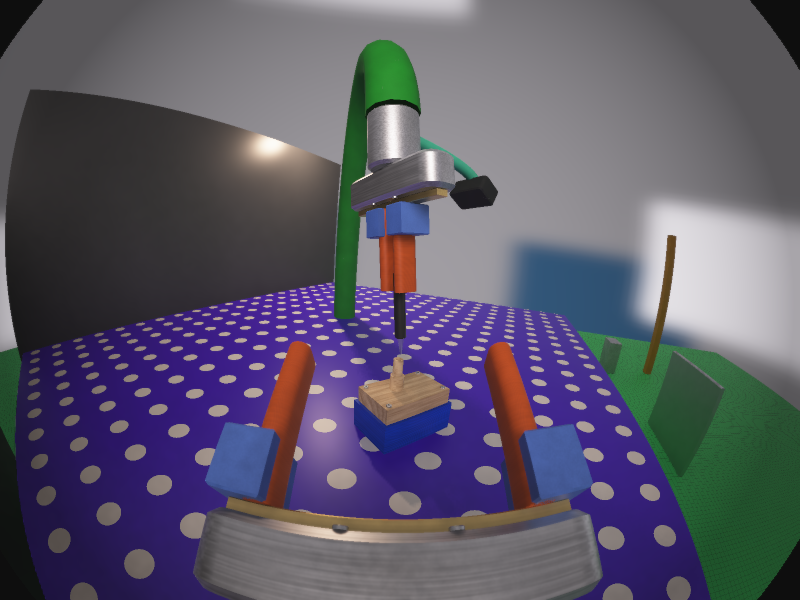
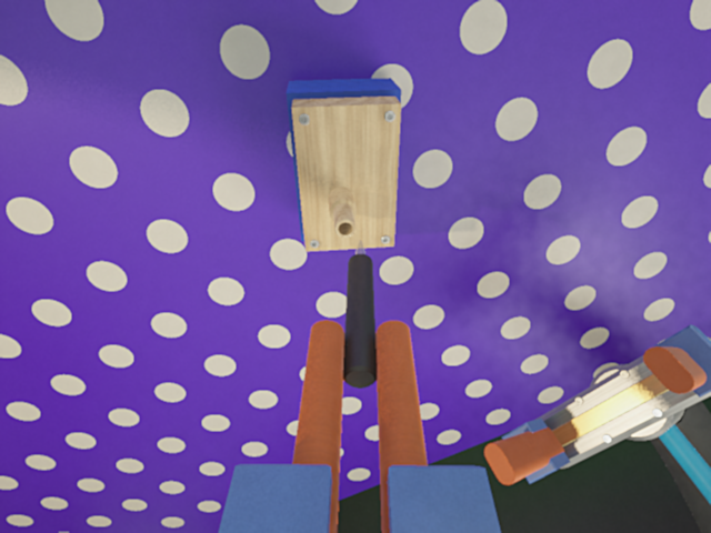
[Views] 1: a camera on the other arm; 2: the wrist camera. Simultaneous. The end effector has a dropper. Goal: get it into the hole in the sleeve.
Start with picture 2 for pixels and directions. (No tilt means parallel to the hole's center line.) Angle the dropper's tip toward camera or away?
away

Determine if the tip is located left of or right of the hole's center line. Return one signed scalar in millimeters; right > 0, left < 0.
+6.0

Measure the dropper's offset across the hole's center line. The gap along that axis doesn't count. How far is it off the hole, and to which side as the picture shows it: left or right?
6.0 mm to the right

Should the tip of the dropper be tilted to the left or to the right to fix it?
The tip should be tilted to the left.

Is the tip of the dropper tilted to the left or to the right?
The tip is tilted to the right.

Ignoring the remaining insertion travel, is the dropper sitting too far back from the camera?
Yes.
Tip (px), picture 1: (400, 354)
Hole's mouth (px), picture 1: (398, 358)
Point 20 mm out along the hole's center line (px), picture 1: (400, 340)
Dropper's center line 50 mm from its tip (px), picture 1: (399, 303)
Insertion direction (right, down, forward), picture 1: [-0.07, 0.98, 0.21]
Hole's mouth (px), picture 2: (345, 229)
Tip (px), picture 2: (360, 241)
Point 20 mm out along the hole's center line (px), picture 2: (348, 251)
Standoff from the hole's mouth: 7.6 mm
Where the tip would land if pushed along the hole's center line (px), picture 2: (358, 232)
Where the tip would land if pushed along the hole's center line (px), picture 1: (400, 361)
